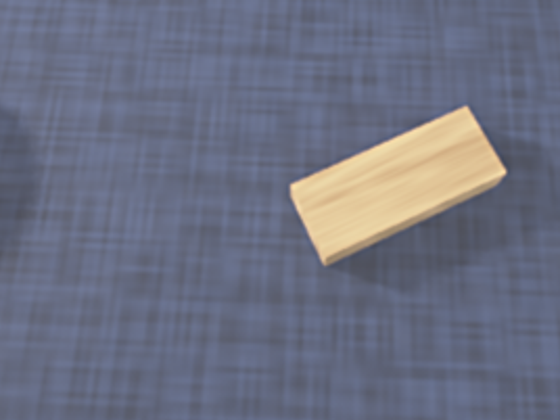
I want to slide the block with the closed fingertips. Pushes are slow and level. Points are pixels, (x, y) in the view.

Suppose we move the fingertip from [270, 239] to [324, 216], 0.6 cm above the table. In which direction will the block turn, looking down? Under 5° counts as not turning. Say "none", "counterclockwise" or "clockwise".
none
